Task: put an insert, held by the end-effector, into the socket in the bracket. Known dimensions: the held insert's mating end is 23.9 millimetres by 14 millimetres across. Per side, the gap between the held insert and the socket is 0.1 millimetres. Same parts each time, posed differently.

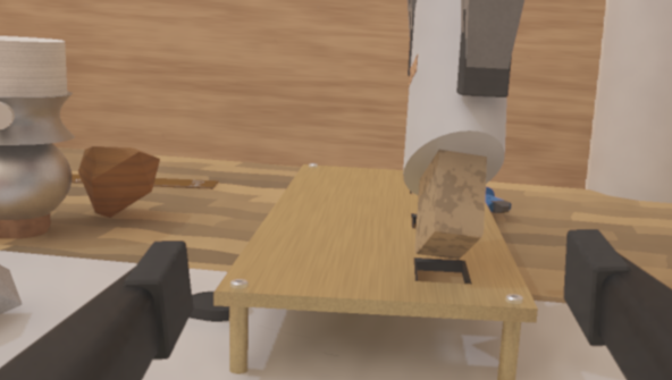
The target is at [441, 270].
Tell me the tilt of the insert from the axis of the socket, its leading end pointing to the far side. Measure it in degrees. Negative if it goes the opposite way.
-32
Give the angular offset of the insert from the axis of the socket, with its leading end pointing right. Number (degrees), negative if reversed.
1
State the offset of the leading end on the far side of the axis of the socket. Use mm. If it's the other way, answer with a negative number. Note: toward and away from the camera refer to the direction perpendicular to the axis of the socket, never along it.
-4.8

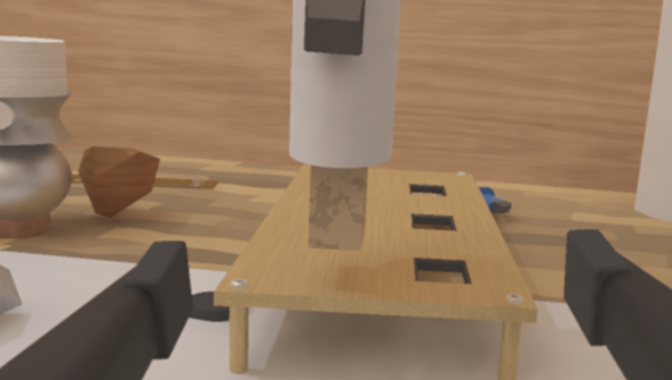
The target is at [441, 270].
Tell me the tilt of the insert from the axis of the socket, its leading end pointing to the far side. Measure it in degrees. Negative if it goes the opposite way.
0
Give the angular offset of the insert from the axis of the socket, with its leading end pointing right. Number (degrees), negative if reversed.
0
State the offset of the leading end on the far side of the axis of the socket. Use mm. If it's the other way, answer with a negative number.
-12.9

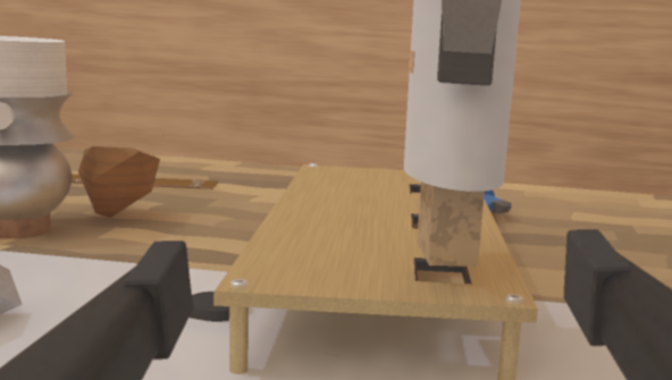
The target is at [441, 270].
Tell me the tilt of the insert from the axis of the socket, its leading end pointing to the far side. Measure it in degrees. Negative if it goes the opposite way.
0
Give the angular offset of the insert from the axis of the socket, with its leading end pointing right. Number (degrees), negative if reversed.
0
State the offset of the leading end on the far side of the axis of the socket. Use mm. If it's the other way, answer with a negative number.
-1.7

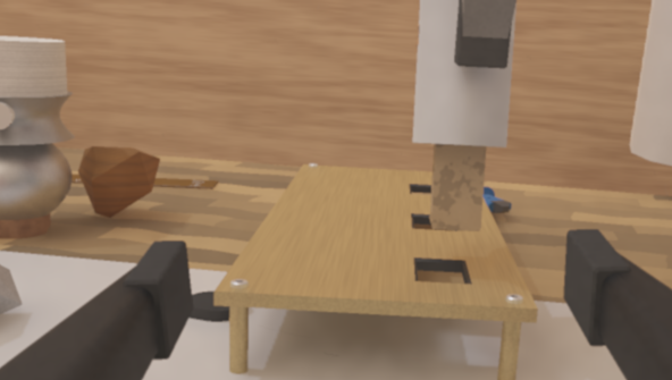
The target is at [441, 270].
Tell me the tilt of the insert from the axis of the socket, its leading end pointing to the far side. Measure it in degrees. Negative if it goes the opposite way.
-7
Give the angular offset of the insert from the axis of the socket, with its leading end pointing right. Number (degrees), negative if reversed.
1
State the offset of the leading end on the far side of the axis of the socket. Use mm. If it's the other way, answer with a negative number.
5.2

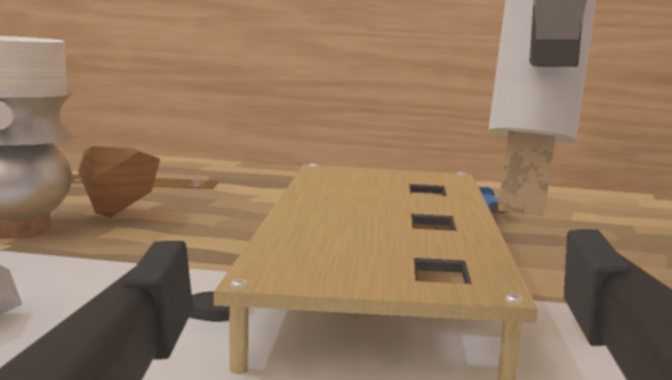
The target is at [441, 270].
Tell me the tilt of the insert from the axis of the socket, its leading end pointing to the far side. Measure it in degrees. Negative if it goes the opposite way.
-10
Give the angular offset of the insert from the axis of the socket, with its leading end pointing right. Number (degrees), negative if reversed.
-3
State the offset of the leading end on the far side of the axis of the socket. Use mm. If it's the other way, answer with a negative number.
23.9

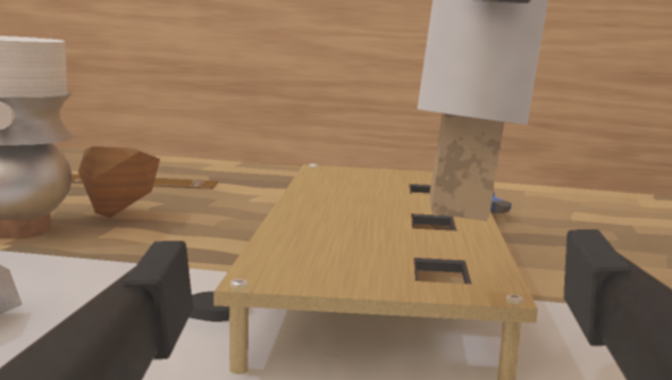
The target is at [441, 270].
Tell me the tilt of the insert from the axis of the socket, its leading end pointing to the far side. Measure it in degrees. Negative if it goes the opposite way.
-5
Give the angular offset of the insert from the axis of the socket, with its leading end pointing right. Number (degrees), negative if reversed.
-4
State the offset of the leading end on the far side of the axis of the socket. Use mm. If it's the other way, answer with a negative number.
-29.3

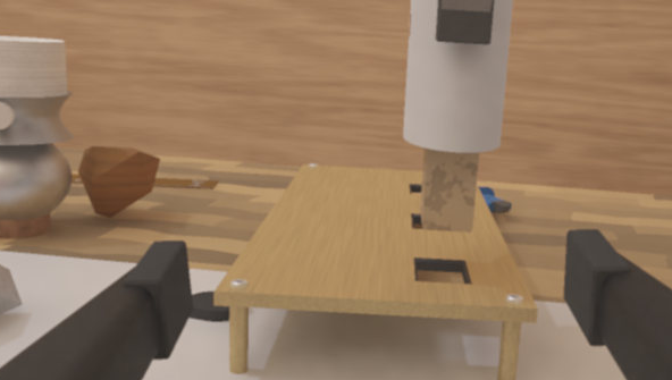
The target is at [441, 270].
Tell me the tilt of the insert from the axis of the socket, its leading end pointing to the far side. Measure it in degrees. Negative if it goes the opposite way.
0
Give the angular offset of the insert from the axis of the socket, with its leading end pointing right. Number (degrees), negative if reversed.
0
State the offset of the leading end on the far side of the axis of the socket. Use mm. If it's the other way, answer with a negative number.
0.0

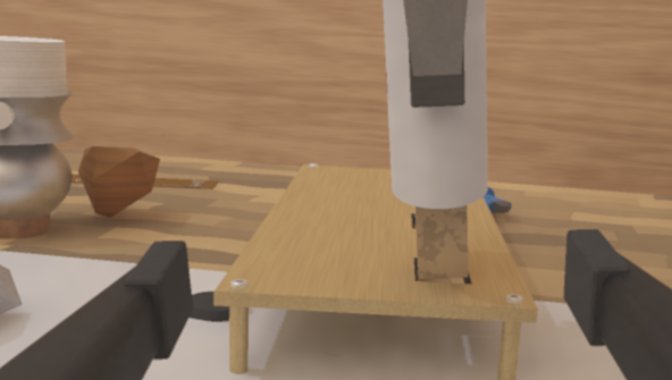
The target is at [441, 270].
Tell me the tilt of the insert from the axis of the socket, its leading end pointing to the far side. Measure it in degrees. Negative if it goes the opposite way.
3
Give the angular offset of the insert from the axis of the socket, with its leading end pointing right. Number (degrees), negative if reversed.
6
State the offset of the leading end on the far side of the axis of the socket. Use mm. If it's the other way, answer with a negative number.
0.0
